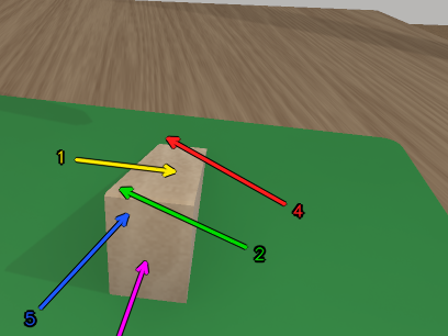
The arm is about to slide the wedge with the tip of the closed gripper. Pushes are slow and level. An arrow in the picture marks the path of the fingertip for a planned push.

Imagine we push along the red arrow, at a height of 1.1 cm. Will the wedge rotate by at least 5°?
Yes
